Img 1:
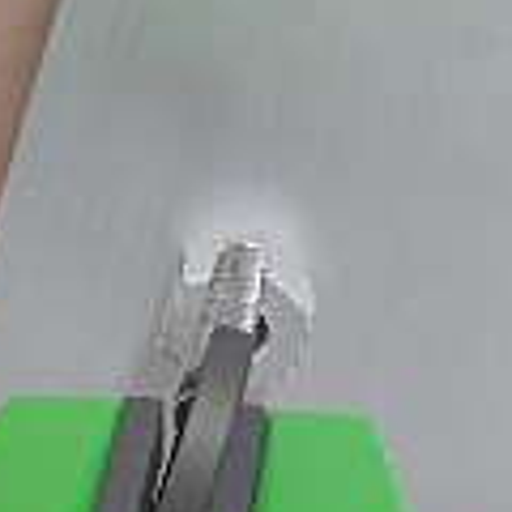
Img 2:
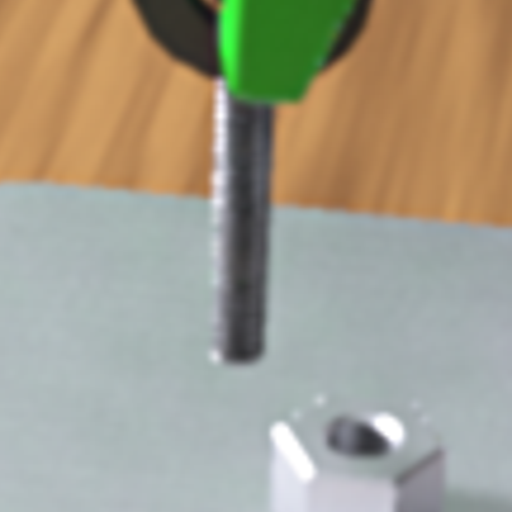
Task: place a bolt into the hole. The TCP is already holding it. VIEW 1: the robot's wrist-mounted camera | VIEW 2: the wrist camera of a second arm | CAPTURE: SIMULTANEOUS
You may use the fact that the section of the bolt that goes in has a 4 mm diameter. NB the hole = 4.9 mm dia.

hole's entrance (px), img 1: (238, 333)
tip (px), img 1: (241, 264)
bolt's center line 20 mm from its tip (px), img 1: (212, 382)
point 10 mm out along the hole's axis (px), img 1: (238, 388)
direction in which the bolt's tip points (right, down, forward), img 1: [-0.09, -0.32, 0.94]
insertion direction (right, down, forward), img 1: [-0.18, -0.33, 0.93]
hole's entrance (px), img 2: (361, 436)
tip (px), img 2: (237, 351)
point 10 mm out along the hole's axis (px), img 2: (368, 318)
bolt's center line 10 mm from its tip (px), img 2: (242, 235)
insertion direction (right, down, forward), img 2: [-0.01, 0.81, 0.58]
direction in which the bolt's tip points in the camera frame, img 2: [-0.02, 0.75, 0.66]
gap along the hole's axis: 8 mm
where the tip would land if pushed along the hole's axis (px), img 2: (235, 441)
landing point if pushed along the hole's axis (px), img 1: (241, 227)
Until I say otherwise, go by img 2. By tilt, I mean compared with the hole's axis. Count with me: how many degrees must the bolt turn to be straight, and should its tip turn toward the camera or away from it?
5 degrees, toward the camera.
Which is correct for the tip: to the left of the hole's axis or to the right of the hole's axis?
left
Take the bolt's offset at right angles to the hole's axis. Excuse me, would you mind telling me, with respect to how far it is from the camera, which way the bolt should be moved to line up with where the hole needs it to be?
Farther from the camera
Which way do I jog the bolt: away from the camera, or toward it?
away
